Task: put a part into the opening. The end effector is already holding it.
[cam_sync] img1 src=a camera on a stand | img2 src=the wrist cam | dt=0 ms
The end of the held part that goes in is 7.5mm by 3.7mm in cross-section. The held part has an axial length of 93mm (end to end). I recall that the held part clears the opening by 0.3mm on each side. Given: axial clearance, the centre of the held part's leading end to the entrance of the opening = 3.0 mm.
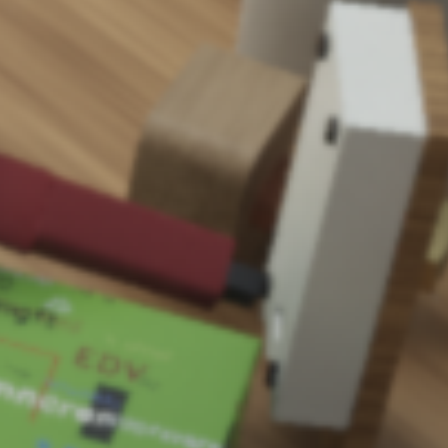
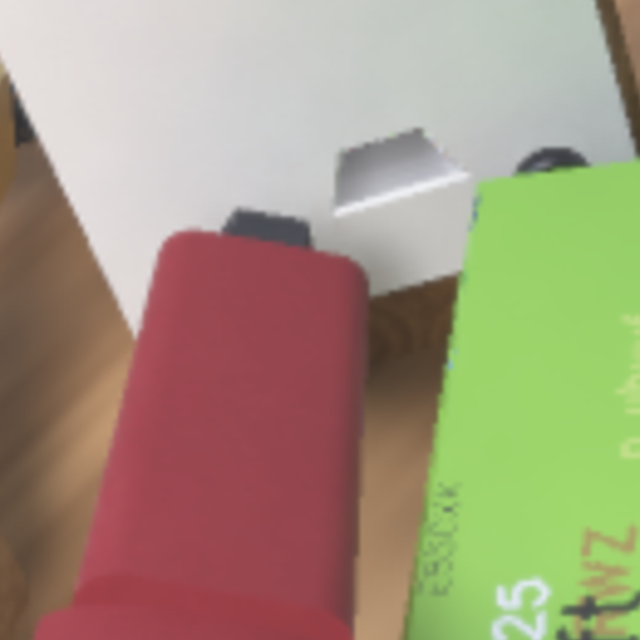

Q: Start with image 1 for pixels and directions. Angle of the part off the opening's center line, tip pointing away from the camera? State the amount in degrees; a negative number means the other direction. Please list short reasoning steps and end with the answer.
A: If it were straight, the part would be seen about 82° from end-on
It's seen about 79° from end-on
Its back end leans 82 - 79 = 3° toward the camera, so its tip points away from the camera
Final answer: 3
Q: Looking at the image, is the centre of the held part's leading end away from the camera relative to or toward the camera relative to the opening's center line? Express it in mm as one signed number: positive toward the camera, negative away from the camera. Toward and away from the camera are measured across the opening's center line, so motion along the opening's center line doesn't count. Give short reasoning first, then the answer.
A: Image 1: tip at [259, 288], opening at [278, 320]
Image 2: tip at [267, 237], opening at [390, 168]
Let g be the gap along the axis, d the offset away from image 1's camera, and s the offset downward in image 1
s ≈ -5.3 mm
In image 1 it looks 4.0 mm out along the axis: 0.99 g + 0.15 d = 4.0
In image 2 it looks -8.4 mm across the axis (right is positive): -0.68 d + 0.73 s = -8.4
Solving: g = 3.0 mm, d = 6.7 mm
Final answer: -6.7
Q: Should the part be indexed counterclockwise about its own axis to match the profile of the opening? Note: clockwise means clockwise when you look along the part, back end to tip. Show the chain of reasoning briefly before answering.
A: Across its tip, its midline runs from [254, 305] to [263, 270]
Matched to the opening, that would run from [258, 300] to [260, 275]
So it's rolled about 27° clockwise
Final answer: yes
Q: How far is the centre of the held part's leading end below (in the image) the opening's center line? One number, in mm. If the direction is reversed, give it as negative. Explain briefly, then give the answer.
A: Tip at [259, 288], opening at [278, 320]
Gap along the axis ≈ 3.0 mm
Pushed straight in, it lands at [275, 290]
Its miss has a component of 29.9 px up in the image
Scale that way ≈ 5.68 px/mm
Offset = 29.9 / 5.68 = 5.3 mm
Final answer: -5.3
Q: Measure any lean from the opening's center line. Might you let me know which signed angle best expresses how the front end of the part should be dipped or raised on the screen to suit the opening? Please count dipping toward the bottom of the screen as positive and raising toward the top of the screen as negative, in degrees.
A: -12°
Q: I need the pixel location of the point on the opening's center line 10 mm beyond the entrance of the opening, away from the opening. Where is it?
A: [221, 313]
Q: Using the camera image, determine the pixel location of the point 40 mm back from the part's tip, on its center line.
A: [45, 215]
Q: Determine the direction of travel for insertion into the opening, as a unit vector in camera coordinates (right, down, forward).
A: [0.99, 0.12, 0.04]
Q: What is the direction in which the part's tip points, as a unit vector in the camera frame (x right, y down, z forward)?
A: [0.94, 0.33, 0.07]
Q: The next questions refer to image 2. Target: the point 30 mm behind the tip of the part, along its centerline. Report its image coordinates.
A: [226, 521]
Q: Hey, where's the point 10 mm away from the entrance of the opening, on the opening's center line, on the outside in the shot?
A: [407, 270]
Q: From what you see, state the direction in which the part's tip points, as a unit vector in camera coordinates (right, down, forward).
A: [0.11, -0.58, 0.81]
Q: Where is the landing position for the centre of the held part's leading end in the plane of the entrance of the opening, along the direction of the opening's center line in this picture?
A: [263, 207]
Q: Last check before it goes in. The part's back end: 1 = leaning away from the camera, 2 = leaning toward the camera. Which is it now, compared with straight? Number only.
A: 2
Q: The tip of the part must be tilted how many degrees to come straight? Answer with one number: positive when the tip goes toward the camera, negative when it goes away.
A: +10°
